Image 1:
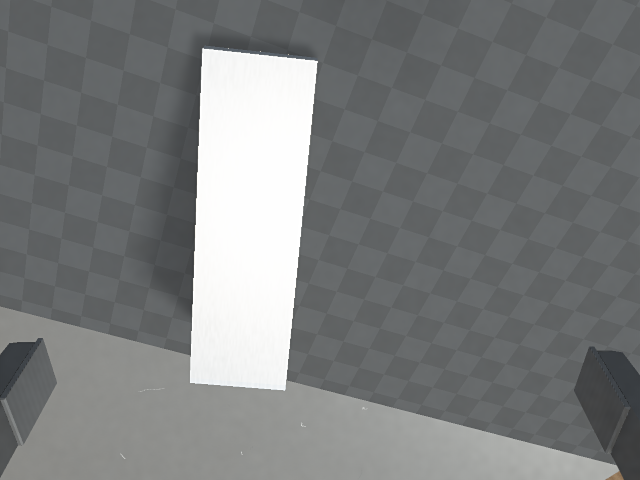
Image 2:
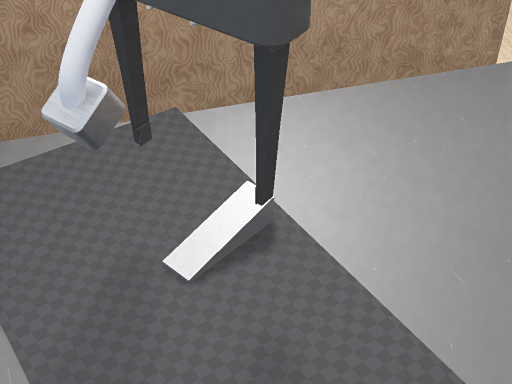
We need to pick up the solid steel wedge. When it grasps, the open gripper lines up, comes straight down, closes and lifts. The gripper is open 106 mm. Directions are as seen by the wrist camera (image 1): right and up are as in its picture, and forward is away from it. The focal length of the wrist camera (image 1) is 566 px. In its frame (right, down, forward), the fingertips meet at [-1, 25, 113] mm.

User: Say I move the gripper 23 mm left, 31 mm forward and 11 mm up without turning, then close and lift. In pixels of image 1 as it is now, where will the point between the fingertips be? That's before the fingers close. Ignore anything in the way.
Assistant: [225, 295]

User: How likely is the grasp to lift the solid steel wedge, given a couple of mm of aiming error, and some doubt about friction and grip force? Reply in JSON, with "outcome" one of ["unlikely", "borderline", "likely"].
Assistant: {"outcome": "unlikely"}

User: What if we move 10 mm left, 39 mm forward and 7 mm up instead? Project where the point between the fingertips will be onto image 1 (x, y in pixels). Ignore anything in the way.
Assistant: [281, 306]

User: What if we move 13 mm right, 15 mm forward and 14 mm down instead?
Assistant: [376, 413]

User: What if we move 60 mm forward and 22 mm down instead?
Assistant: [317, 393]

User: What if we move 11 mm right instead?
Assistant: [370, 364]
